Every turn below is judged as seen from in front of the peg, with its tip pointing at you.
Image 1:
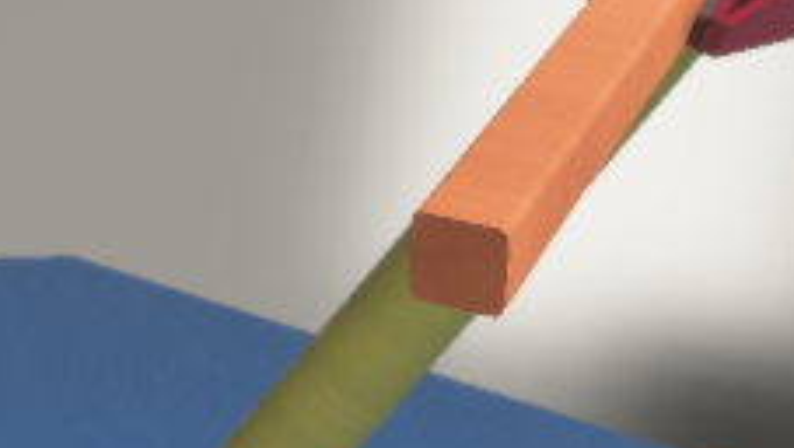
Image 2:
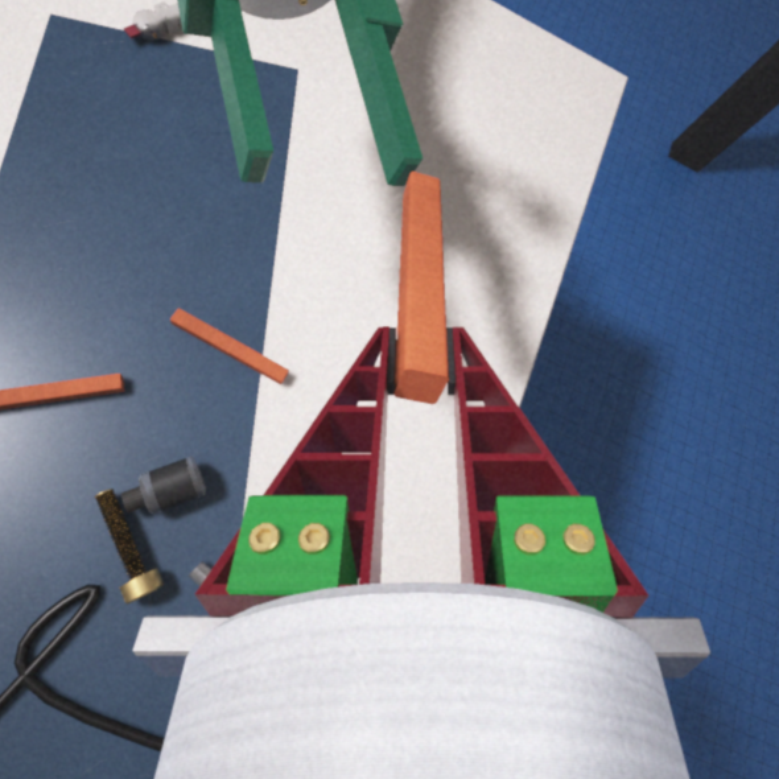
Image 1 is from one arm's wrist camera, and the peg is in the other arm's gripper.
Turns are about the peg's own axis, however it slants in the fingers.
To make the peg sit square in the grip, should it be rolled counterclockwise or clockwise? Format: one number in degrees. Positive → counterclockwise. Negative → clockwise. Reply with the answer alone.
-16.6
